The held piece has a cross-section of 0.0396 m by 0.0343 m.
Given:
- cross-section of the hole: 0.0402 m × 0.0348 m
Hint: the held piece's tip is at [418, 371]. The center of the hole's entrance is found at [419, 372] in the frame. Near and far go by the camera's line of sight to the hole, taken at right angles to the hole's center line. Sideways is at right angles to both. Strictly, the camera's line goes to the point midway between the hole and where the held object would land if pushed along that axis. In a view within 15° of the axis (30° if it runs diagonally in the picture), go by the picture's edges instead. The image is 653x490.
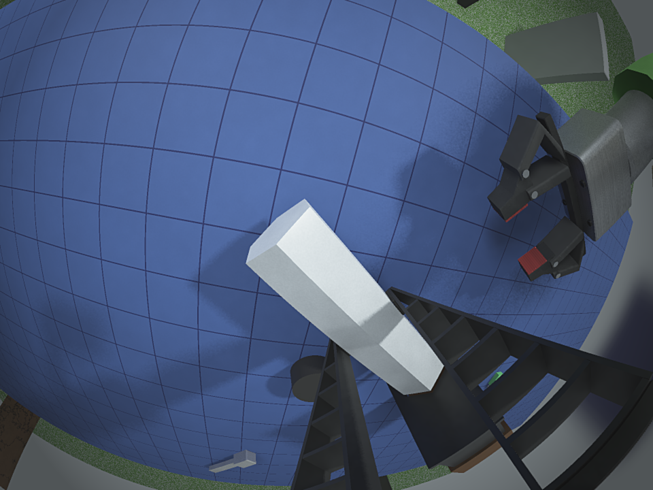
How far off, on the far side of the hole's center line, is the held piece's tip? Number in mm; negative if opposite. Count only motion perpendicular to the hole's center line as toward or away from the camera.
0
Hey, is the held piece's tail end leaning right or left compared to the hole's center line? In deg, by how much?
0°
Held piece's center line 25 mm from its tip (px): [403, 356]
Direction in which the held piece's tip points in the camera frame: [0.62, 0.69, 0.37]
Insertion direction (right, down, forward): [0.62, 0.69, 0.37]
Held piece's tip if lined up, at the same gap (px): [417, 370]
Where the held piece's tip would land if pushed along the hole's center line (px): [420, 372]
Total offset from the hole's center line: 0 mm
